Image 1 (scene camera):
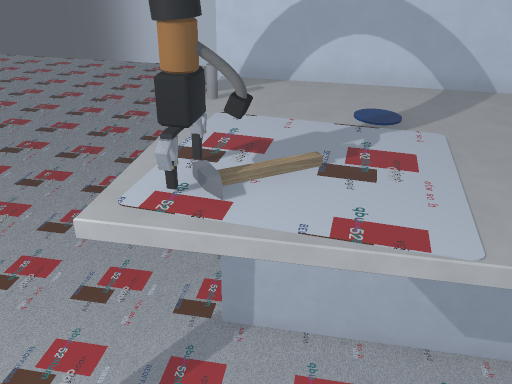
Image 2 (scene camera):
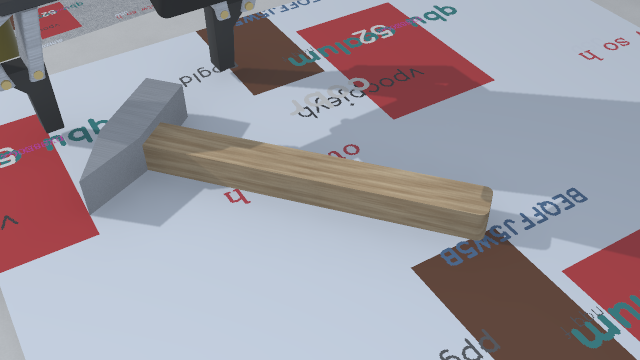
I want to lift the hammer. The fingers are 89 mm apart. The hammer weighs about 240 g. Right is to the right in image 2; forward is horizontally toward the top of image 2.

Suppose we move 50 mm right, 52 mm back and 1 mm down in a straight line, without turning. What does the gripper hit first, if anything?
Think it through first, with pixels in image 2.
Path of the gripper's tip: [141, 92] to [224, 155]
Height above the table: 6 mm to 5 mm
After 37 mm, a finger hits the hammer at [104, 161].
Answer: The hammer
